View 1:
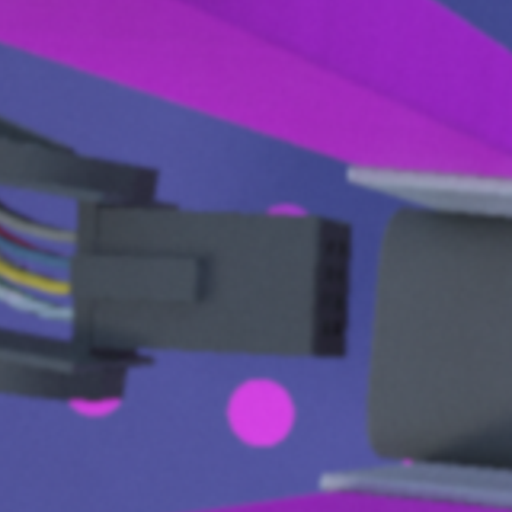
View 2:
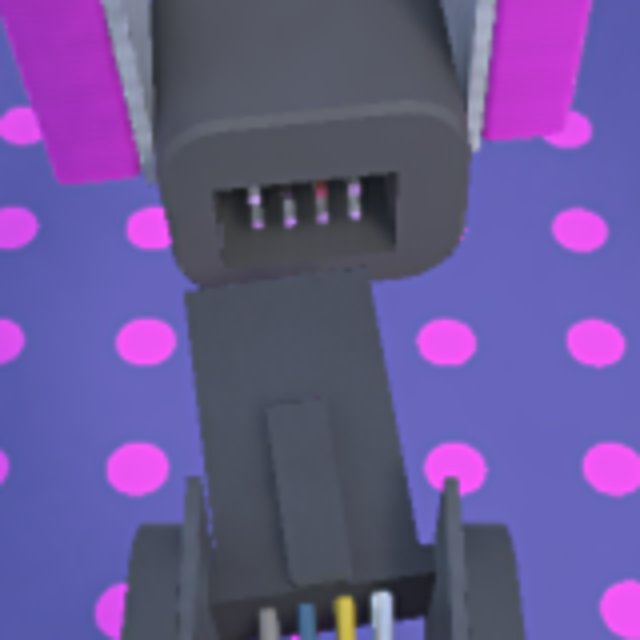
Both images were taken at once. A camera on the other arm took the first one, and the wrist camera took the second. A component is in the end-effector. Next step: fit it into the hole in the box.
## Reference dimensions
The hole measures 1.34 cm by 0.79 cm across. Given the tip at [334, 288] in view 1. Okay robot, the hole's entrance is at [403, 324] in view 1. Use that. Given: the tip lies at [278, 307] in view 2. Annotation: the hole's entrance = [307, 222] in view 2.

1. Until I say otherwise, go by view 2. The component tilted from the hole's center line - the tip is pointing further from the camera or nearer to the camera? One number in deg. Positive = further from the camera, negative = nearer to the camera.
-5.9

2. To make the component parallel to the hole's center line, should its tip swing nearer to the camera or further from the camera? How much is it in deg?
5.9° further

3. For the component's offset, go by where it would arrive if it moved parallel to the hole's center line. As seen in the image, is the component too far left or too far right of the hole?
Too far left

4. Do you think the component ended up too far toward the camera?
No

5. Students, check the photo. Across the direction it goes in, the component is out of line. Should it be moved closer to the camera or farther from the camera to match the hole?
Closer

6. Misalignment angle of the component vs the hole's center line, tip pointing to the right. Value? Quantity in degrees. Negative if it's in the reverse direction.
-2.4

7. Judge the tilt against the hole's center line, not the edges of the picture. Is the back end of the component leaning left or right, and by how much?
Right, 2.4°
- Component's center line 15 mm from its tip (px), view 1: [185, 282]
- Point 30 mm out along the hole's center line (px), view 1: [89, 296]
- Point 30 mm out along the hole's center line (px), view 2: [349, 570]
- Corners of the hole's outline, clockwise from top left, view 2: [211, 191], [397, 172], [396, 251], [224, 268]
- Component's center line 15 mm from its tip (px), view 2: [306, 489]
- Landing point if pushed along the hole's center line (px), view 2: [271, 235]
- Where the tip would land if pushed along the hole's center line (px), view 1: [409, 295]
